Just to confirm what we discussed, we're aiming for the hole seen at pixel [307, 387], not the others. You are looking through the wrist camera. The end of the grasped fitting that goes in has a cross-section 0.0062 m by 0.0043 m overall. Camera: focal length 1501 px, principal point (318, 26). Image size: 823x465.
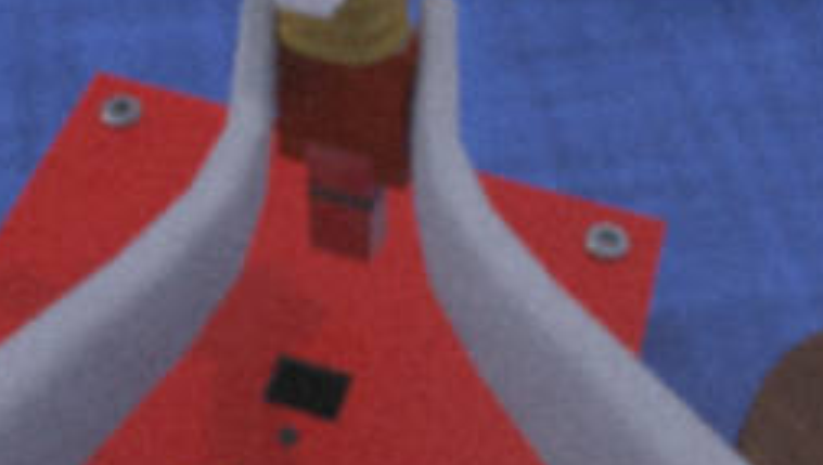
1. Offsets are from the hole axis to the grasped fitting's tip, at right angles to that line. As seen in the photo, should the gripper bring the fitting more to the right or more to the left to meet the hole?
It should bring it more to the left.

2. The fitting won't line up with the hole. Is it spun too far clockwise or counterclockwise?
It's spun 5° too far clockwise.

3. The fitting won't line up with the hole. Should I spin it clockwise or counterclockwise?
Spin it 5° counterclockwise.

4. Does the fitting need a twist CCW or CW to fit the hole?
It needs a 5° twist CCW.

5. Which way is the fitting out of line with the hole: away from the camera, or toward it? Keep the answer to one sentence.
It is out of line away from the camera.

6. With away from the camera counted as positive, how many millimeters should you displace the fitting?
-10.1 mm

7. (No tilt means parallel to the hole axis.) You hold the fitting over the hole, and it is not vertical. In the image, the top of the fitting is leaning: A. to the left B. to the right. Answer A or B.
A

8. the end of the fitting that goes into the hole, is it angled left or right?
right

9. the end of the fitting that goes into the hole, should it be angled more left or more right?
left

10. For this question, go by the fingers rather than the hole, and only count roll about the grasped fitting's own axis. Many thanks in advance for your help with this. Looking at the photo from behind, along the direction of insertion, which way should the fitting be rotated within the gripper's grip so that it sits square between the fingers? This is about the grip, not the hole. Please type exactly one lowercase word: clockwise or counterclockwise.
counterclockwise

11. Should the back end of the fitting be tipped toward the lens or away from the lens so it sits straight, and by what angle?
Toward the lens, 6°

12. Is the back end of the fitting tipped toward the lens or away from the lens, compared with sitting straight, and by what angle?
Away from the lens, 6°
